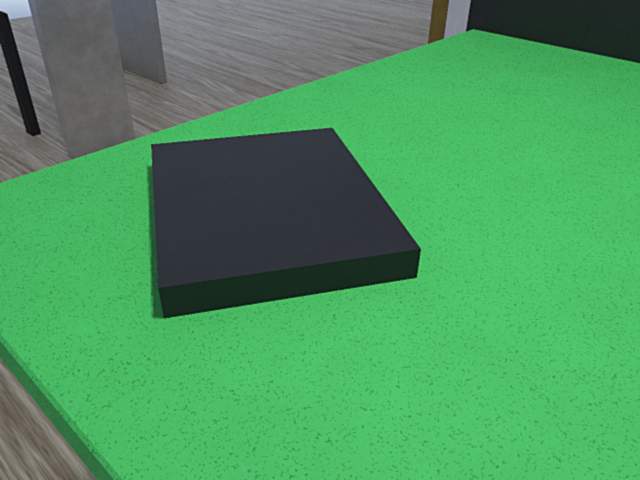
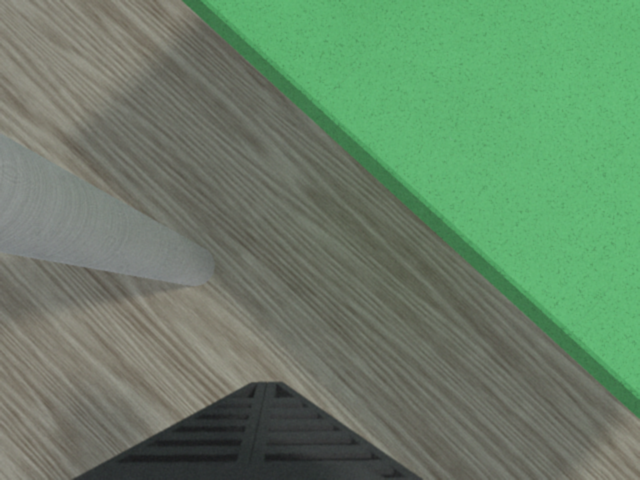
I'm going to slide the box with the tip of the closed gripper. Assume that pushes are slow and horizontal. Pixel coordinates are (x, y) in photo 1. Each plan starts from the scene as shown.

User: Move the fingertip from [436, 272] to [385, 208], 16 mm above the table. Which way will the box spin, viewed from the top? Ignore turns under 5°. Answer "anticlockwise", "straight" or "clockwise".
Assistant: anticlockwise

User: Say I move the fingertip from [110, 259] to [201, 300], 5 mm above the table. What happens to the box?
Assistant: It slides, and turns counterclockwise by about 15° (seen from above).

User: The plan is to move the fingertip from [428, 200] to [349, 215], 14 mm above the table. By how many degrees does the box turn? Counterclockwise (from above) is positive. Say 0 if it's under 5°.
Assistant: -12

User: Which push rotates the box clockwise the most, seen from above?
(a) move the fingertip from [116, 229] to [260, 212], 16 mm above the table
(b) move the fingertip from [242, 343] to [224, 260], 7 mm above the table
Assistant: (b)

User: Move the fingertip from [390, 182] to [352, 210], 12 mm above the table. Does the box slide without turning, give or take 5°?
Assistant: No

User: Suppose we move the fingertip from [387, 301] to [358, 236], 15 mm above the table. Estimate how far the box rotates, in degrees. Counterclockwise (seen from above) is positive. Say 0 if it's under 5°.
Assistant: 8

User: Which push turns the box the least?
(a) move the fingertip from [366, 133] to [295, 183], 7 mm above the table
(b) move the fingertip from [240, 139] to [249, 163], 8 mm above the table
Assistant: (b)
